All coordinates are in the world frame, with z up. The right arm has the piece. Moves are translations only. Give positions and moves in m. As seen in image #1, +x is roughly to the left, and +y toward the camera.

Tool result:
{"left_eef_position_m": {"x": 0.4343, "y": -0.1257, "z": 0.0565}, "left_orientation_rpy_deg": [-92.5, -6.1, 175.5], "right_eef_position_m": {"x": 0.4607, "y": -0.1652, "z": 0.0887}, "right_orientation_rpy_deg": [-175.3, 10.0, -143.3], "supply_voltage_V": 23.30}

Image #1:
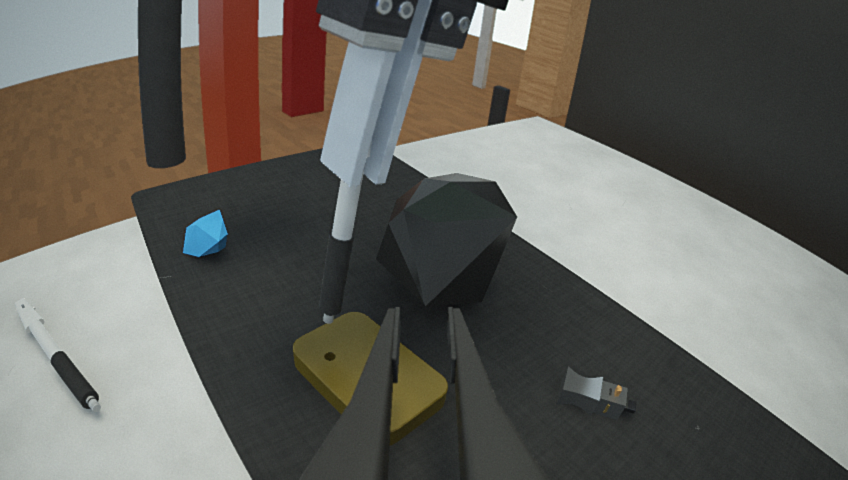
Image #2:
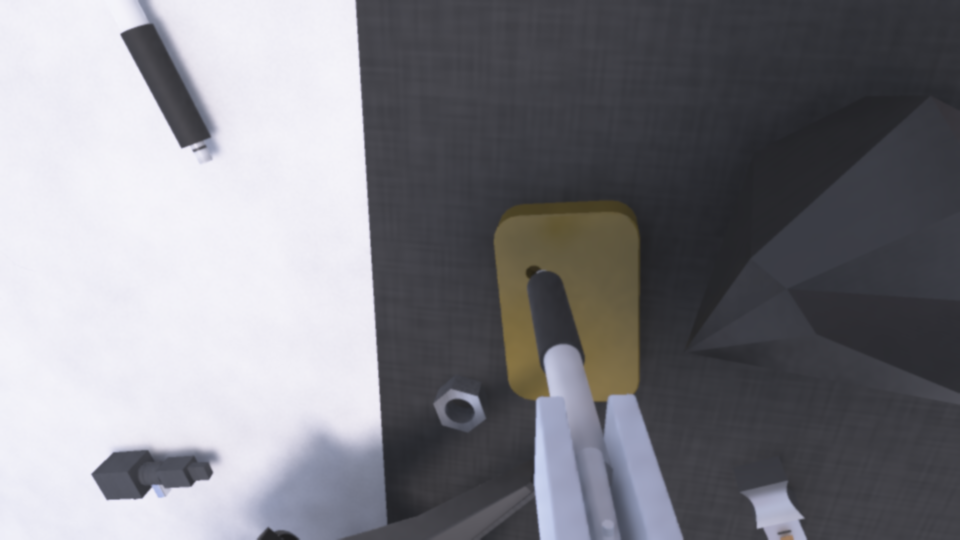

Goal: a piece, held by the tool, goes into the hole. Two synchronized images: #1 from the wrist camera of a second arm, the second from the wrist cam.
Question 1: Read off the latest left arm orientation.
[-92.5, -6.1, 175.5]
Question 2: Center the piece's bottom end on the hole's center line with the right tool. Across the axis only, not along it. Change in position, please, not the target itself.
{"x": -0.0009, "y": 0.0069, "z": 0.0000}
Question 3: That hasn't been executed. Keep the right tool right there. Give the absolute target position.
{"x": 0.4607, "y": -0.1652, "z": 0.0887}
